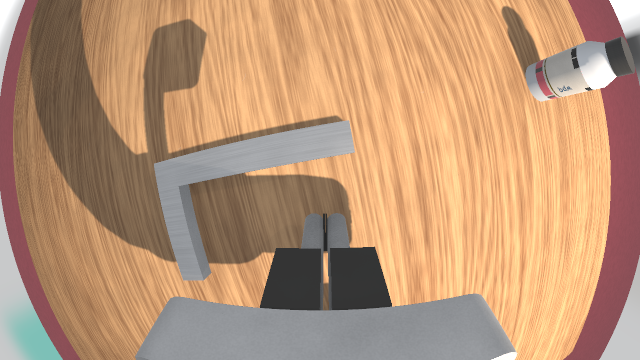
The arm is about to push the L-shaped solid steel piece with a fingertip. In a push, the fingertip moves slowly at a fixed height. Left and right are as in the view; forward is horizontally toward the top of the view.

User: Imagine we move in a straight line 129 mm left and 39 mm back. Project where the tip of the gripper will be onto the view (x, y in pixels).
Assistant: [173, 262]

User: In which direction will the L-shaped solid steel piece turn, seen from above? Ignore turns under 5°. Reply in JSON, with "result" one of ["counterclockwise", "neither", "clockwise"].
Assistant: {"result": "clockwise"}

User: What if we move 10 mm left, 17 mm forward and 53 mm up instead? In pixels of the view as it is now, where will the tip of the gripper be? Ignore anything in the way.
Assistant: [305, 222]

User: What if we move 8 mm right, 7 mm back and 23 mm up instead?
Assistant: [338, 246]
